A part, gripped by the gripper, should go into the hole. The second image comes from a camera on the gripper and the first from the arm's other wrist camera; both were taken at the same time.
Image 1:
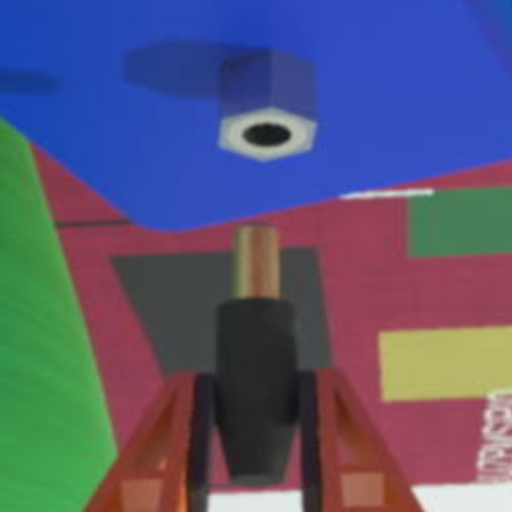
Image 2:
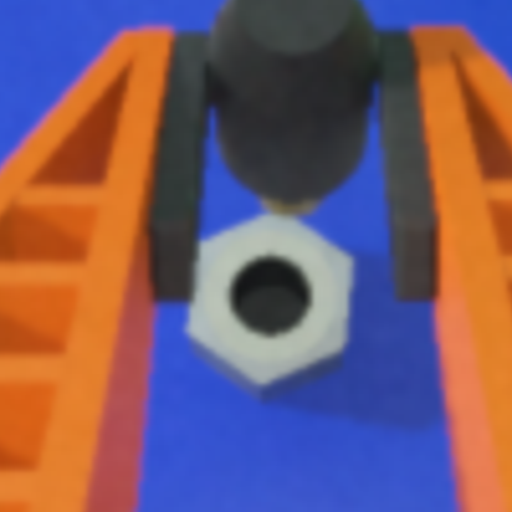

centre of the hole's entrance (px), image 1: (267, 135)
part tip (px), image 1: (255, 227)
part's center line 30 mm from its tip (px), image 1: (256, 462)
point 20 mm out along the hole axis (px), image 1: (269, 283)
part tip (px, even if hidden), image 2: (291, 184)
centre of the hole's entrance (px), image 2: (270, 295)
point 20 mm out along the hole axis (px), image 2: (266, 229)
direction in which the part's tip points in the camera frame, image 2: [0.00, 0.36, 0.93]
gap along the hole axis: 10 mm
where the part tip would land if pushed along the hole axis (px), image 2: (291, 219)
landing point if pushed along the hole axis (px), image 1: (255, 157)
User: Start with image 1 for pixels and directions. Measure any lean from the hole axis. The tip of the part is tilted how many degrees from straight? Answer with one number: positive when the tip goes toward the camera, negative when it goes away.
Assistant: +3°
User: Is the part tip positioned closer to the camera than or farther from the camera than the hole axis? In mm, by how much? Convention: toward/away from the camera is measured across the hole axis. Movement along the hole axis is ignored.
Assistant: farther, 6 mm
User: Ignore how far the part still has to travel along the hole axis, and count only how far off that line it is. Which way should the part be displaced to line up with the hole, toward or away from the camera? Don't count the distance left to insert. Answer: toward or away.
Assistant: toward
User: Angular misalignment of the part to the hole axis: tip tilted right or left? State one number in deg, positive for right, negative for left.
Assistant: 0
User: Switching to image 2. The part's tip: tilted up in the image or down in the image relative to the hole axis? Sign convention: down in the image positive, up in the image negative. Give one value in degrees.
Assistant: 3
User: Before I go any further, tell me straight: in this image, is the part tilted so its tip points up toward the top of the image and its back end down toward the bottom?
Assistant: No
